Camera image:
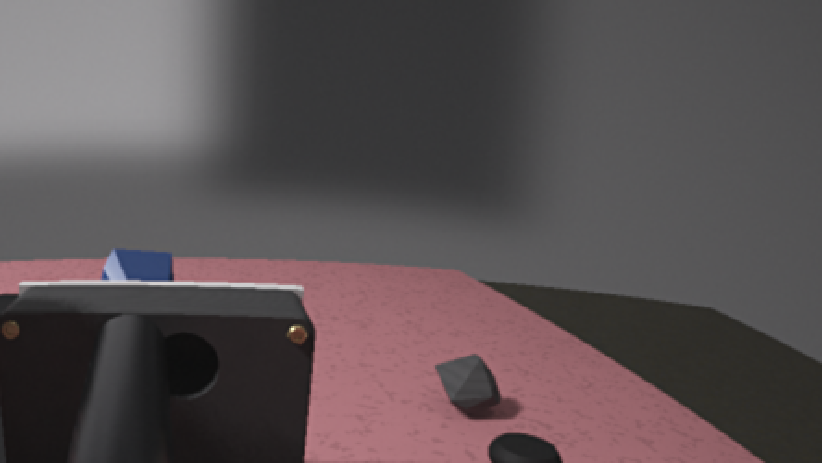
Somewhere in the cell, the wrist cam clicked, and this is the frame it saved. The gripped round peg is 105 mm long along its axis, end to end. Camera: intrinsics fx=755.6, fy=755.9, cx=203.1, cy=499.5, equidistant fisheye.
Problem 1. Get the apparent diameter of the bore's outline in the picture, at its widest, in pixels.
71 px
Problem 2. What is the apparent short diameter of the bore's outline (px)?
66 px
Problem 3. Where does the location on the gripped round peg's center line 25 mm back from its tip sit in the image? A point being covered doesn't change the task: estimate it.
[127, 380]
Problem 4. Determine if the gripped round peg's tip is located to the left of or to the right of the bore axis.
left
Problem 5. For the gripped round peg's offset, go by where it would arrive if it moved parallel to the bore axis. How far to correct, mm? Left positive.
-16 mm
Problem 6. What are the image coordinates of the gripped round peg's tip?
[130, 349]
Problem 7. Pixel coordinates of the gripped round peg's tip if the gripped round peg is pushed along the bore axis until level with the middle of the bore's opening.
[133, 339]
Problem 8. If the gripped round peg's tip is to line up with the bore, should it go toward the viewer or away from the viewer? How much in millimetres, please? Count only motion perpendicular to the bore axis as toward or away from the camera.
away, 5 mm
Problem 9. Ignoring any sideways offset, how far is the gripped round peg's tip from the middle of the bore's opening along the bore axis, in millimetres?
10 mm
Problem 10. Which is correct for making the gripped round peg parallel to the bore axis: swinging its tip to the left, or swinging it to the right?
right
